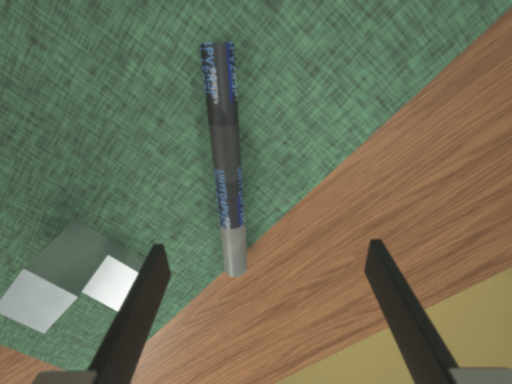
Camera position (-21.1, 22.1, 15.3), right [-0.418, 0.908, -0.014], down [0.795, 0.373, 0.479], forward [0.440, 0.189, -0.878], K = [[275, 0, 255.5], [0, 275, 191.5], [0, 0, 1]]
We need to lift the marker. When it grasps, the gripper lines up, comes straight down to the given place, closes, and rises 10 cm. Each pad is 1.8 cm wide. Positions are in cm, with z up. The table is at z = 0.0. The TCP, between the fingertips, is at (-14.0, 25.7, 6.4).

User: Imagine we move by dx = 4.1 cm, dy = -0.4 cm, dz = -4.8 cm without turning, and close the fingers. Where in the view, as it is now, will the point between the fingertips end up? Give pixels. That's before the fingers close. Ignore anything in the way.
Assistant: (231, 247)

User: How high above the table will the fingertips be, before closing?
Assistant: 1.6 cm

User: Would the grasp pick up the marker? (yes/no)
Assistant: no

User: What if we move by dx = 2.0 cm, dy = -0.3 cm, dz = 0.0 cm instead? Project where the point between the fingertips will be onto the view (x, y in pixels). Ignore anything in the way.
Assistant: (240, 285)

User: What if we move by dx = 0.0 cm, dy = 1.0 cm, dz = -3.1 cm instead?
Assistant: (283, 223)
